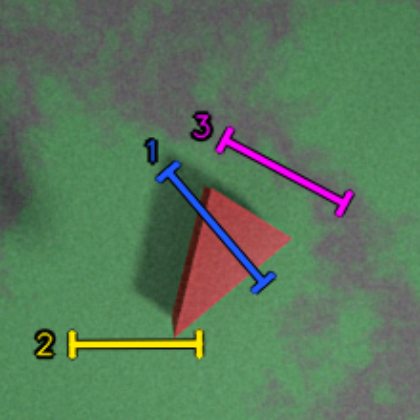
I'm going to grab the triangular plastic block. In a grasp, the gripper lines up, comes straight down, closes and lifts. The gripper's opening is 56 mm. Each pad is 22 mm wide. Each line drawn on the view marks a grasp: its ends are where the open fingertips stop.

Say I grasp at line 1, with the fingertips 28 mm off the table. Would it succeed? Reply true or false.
true
